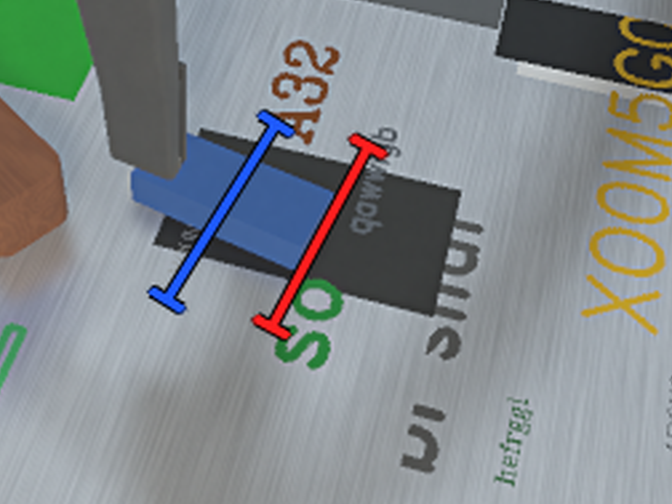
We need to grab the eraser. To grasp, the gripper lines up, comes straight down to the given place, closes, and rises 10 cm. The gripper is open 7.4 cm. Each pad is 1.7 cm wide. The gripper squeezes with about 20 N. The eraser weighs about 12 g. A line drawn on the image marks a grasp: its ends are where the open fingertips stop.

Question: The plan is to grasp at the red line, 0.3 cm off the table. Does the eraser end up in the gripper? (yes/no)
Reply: yes
